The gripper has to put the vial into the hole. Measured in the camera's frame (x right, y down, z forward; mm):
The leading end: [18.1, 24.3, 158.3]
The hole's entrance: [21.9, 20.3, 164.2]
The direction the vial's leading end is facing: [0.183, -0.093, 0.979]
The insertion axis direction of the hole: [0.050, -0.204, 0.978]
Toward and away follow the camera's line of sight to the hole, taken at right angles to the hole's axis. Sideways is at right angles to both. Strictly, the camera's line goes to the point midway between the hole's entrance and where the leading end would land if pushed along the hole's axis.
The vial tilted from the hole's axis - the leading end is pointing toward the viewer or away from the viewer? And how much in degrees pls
8 degrees away

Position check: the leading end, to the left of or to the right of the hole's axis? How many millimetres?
3.9 mm left

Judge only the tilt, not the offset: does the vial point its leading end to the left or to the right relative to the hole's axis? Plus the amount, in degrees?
6 degrees right

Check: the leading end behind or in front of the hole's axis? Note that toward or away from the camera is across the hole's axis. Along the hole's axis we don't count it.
behind
